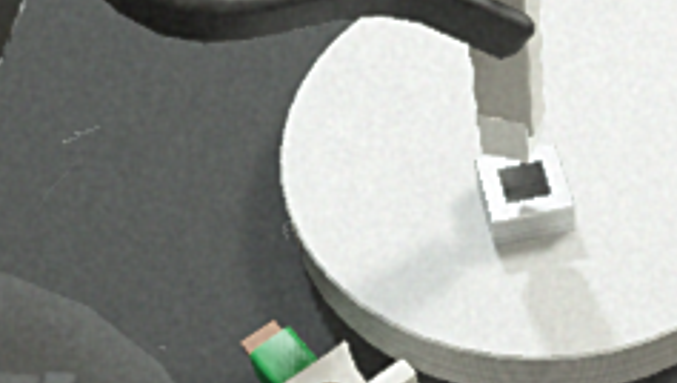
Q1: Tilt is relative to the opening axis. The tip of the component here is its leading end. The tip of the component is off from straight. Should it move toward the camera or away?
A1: away
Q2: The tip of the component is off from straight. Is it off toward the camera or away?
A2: toward
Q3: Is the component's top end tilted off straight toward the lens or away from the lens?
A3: Away from the lens, 4.2 degrees.
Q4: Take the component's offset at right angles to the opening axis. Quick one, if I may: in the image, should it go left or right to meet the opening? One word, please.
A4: right
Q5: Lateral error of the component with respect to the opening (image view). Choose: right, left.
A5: Left
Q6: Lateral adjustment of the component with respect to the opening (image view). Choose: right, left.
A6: Right
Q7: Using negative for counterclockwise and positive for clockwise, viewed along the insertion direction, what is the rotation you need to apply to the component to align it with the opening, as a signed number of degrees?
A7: -31.2°
